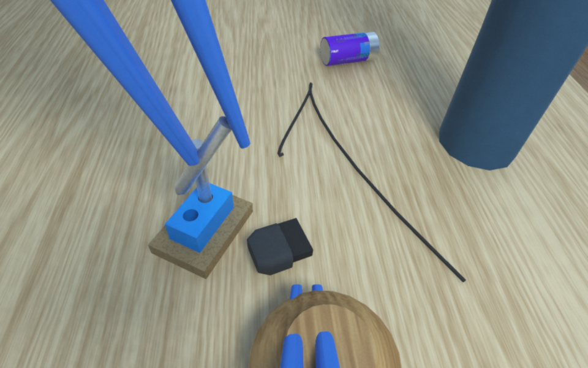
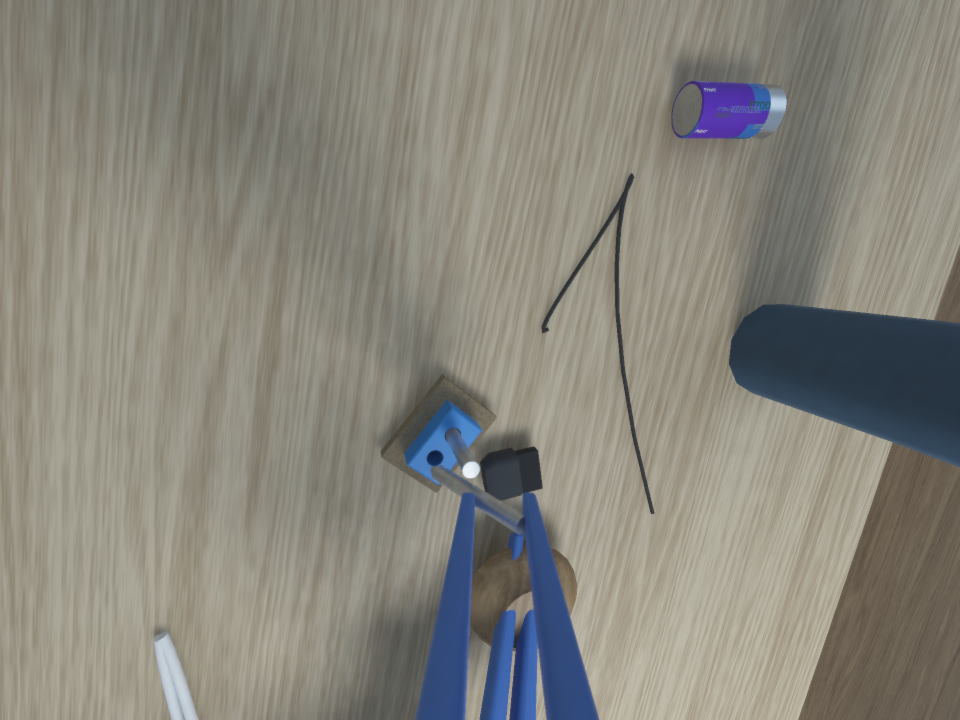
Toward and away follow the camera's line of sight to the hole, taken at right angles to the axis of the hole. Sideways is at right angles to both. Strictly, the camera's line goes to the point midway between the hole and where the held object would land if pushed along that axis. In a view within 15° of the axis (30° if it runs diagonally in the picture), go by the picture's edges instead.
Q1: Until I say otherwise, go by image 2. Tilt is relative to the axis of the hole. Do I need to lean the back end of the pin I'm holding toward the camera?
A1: Yes.
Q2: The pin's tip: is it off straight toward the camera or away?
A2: Toward, by 16.1°.
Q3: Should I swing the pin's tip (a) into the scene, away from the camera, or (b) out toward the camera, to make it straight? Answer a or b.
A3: a
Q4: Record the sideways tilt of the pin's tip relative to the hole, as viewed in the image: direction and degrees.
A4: Left, 27.1°
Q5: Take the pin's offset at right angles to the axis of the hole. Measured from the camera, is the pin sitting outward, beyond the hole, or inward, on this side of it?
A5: Inward
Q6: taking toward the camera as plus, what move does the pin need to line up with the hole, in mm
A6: -3 mm
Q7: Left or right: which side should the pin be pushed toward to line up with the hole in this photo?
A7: right
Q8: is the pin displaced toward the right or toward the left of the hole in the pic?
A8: toward the left
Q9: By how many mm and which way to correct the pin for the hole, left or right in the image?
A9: 3 mm right
